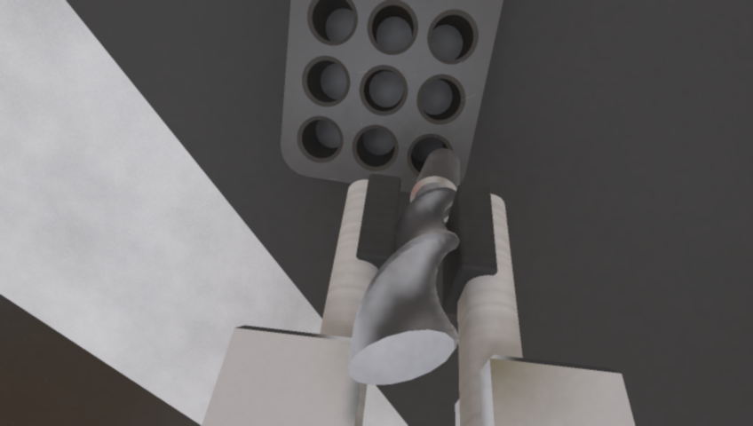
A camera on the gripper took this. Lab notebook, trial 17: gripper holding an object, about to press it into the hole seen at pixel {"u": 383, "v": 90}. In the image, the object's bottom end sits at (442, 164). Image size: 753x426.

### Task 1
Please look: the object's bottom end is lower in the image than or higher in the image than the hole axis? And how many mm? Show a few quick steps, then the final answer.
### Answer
Leading end at (442, 164), hole at (383, 90)
Gap along the axis ≈ 6.1 mm
Pushed straight in, it lands at (441, 161)
Its miss has a component of 70.8 px toward the bottom of the picture
Scale that way ≈ 2.75 px/mm
Offset = 70.8 / 2.75 = 25.7 mm
So: lower, 25.7 mm

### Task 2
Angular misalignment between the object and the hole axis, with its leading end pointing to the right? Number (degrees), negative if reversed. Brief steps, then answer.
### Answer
Leading end at (442, 164)
50 mm back along its center line: (434, 199)
If it were straight, that would be at (461, 202)
The difference has a component of 26.4 px to the left
At about 3.99 px/mm, that's 26.4 / 3.99 = 6.6 mm
Its rear end leans asin(6.6 / 50) = 8° that way, so its leading end points to the right
So: 8

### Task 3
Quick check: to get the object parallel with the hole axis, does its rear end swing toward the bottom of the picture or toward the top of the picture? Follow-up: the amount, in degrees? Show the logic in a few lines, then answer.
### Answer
Leading end at (442, 164)
50 mm back along its center line: (434, 199)
If it were straight, that would be at (461, 202)
The difference has a component of 2.1 px toward the top of the picture
At about 3.82 px/mm, that's 2.1 / 3.82 = 0.5 mm
Its rear end leans asin(0.5 / 50) = 1° that way, so its leading end points toward the bottom of the picture
So: down, 1°
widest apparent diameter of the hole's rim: 42 px
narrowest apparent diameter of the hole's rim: 40 px
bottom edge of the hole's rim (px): (383, 111)
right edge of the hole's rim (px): (403, 90)
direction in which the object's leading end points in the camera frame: [0.18, -0.30, 0.94]
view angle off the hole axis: 3°
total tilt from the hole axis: 8°
